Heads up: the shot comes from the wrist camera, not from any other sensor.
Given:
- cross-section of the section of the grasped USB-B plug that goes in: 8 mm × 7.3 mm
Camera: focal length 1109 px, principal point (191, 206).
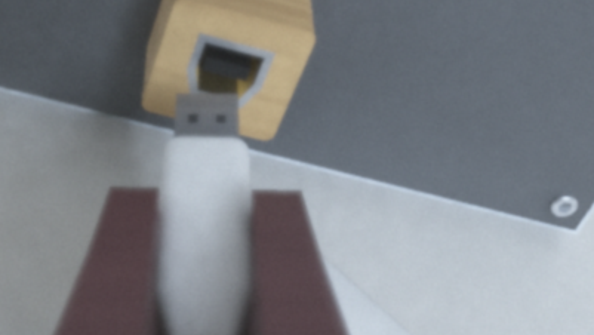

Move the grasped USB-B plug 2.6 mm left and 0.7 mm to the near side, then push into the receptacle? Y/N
No. That move goes the wrong way. Twist the grasped USB-B plug 16.1 deg clockwise, as seen from its tail end. Shift the grasped USB-B plug 2.6 mm right and 0.7 mm to the near side. Then slide it straight in.
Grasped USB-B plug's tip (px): (207, 115)
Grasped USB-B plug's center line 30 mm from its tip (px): (203, 275)
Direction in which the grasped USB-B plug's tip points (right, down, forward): [0.02, -0.65, 0.76]
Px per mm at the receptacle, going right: 7.3
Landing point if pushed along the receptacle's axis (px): (207, 77)
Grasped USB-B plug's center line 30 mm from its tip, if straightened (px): (203, 275)
